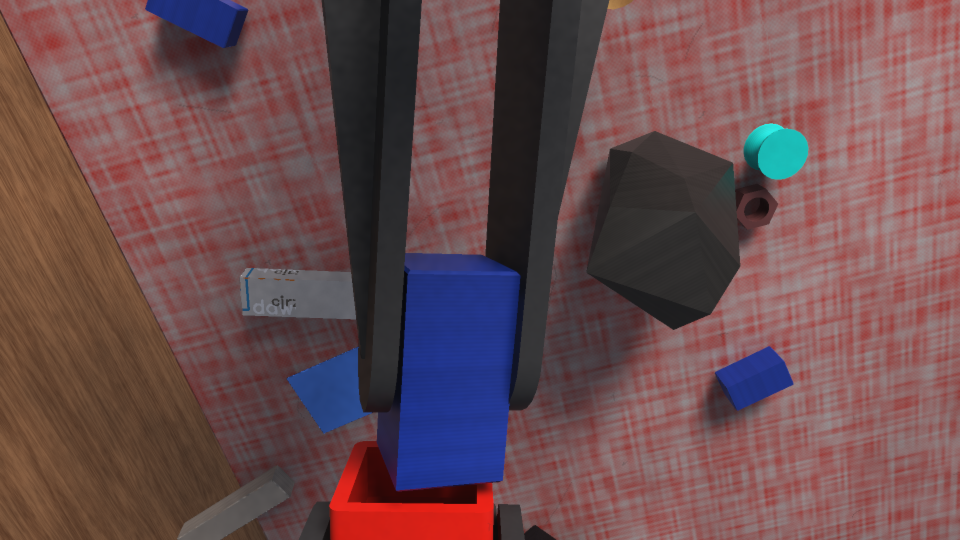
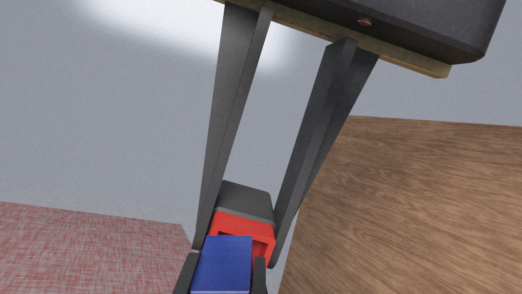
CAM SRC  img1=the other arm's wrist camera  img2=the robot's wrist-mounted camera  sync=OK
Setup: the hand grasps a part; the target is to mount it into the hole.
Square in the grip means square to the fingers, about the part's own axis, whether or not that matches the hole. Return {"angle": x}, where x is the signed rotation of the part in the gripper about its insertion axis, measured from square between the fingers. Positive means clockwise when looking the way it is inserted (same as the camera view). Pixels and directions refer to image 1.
{"angle": -4}
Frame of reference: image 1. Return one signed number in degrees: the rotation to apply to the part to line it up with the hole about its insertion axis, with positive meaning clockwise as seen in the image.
18
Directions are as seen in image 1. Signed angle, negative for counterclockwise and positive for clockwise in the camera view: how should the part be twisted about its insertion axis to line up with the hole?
18°
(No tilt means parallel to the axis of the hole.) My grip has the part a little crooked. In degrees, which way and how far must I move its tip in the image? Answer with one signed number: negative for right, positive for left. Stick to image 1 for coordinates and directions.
-3°
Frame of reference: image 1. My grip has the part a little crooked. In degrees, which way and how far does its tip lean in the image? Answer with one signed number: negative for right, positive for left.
3°
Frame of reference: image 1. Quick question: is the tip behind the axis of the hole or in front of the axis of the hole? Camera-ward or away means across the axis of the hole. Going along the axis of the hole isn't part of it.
in front
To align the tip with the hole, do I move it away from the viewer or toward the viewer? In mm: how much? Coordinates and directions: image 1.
3.7 mm away
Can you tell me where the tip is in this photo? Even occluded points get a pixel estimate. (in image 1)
[436, 463]
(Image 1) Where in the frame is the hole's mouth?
[417, 473]
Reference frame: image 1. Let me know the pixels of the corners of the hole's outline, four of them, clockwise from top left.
[367, 446], [476, 448], [477, 504], [347, 502]
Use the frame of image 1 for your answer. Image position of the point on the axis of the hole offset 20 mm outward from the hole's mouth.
[417, 362]
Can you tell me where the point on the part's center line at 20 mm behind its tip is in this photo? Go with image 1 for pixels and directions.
[444, 348]
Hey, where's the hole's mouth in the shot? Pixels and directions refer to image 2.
[236, 259]
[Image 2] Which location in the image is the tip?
[230, 254]
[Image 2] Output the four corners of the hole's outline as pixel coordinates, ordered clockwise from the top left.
[218, 230], [268, 243], [253, 286], [204, 274]
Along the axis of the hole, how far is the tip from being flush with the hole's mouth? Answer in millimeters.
3.6 mm
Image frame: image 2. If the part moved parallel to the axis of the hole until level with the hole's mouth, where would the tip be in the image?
[230, 249]
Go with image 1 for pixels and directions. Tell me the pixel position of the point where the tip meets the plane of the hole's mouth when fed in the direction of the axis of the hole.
[436, 482]
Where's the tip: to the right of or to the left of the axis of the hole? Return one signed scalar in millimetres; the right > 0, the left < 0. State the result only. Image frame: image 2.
-2.5
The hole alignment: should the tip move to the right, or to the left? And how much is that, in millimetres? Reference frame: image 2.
2.5 mm right
